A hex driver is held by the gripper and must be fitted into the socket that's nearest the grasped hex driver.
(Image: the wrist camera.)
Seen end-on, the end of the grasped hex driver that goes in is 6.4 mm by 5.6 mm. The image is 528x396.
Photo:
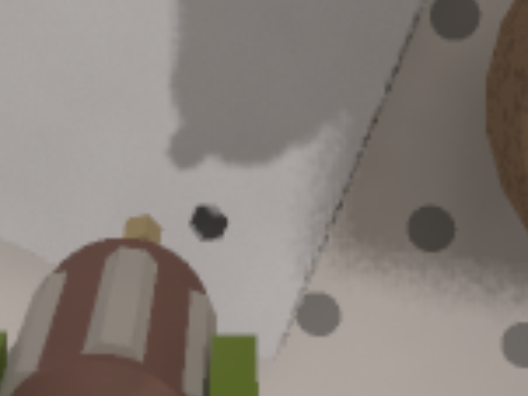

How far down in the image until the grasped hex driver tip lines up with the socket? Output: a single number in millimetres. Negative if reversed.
3.5
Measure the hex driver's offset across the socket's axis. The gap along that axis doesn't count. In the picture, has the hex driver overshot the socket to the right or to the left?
It has overshot to the left.
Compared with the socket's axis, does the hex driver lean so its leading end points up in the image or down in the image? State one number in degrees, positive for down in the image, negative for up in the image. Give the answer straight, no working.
-5.1
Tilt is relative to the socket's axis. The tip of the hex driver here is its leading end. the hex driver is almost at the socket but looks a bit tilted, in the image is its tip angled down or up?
its tip is angled up.
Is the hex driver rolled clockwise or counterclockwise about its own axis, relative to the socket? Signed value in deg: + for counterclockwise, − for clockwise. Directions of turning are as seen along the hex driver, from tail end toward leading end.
4.1
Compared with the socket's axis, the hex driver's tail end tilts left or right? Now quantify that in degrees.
Right, 14.2°
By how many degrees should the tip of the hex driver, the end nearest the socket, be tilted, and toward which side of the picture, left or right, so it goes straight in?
14.2° to the right
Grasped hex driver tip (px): (142, 232)
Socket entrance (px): (208, 223)
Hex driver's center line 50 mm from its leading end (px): (115, 372)
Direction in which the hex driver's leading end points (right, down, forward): [-0.01, -0.32, 0.95]
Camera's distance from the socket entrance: 23.4 cm
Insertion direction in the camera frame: [0.23, -0.23, 0.94]
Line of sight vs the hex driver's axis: 20.0°
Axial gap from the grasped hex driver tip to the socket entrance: 21.3 mm
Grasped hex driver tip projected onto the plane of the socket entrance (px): (181, 201)
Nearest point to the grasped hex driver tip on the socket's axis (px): (171, 256)
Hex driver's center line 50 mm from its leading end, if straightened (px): (12, 334)
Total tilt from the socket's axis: 15.1°
